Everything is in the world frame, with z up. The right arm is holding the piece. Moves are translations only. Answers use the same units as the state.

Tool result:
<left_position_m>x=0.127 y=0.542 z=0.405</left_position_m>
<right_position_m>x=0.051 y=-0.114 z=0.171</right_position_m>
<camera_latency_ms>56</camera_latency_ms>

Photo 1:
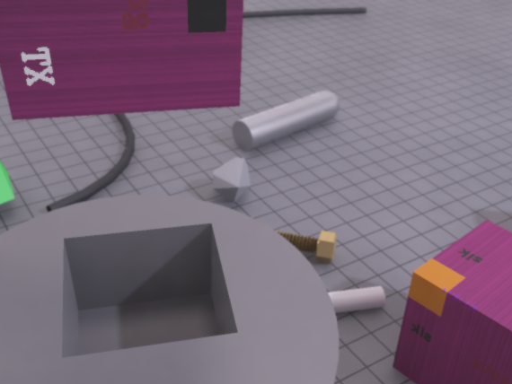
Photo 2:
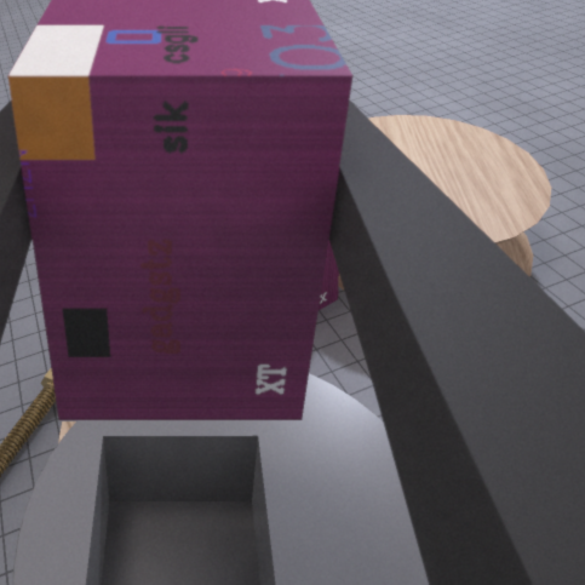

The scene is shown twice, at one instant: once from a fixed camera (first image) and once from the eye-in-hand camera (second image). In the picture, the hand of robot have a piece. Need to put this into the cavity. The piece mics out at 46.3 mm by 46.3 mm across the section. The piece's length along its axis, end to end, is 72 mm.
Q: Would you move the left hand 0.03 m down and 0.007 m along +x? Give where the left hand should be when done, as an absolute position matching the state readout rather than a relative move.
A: x=0.134 y=0.542 z=0.375

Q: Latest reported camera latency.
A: 56 ms
